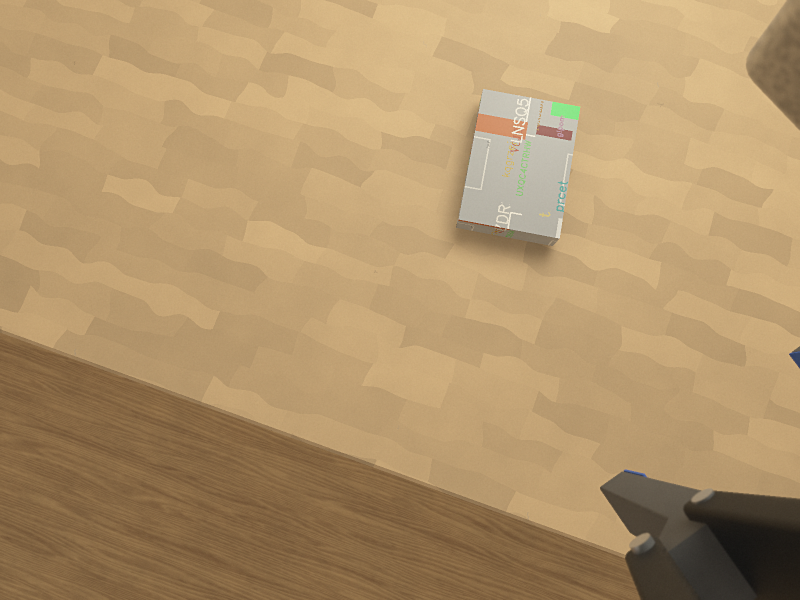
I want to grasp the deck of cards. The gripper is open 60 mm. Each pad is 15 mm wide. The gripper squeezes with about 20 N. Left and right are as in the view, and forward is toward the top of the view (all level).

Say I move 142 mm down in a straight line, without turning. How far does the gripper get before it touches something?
All the way
